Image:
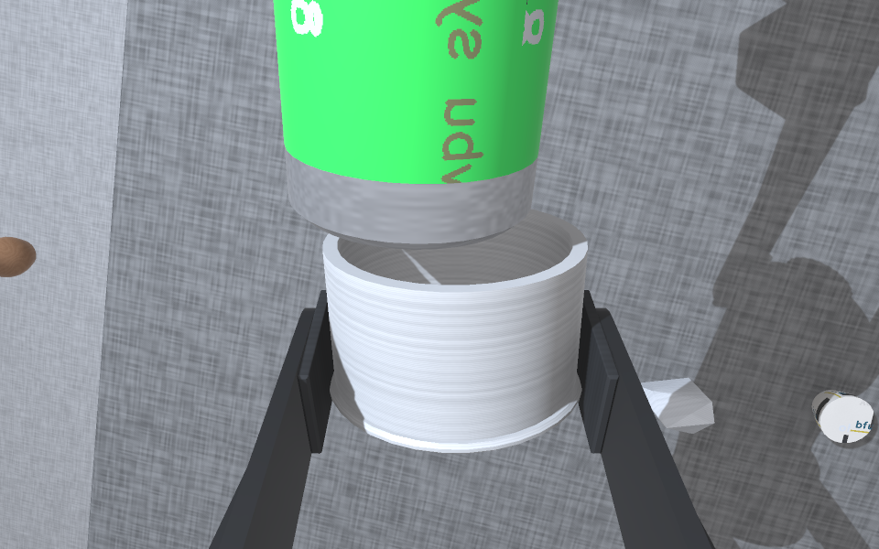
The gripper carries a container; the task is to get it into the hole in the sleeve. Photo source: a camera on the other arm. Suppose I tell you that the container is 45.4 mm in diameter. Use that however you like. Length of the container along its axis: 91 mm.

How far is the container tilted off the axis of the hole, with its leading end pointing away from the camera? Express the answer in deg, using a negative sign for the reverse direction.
5

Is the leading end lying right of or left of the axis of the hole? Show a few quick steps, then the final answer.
Leading end at [411, 202], hole at [454, 237]
Gap along the axis ≈ 8.1 mm
Pushed straight in, it lands at [412, 241]
Its miss has a component of 41.9 px left
Scale that way ≈ 5.04 px/mm
Offset = 41.9 / 5.04 = 8.3 mm
Answer: Left

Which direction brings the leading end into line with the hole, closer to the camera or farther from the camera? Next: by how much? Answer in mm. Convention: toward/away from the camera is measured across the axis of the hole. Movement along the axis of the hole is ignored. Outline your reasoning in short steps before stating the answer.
Leading end at [411, 202], hole at [454, 237]
Gap along the axis ≈ 8.1 mm
Pushed straight in, it lands at [412, 241]
Its miss has a component of 3.6 px closer to the camera
Scale that way ≈ 1.71 px/mm
Offset = 3.6 / 1.71 = 2.1 mm
Answer: Farther, 2.1 mm

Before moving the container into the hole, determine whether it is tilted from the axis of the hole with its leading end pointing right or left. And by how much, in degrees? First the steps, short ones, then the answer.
Leading end at [411, 202]
30 mm back along its center line: [416, 34]
If it were straight, that would be at [405, 33]
The difference has a component of 10.7 px right
At about 5.9 px/mm, that's 10.7 / 5.9 = 1.8 mm
Its rear end leans asin(1.8 / 30) = 3° that way, so its leading end points left
Answer: Left, 3°

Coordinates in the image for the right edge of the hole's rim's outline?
[570, 235]

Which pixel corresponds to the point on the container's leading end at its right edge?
[518, 206]

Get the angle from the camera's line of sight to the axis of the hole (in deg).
70°

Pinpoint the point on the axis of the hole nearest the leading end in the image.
[454, 198]

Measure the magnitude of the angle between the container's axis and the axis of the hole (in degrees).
6°
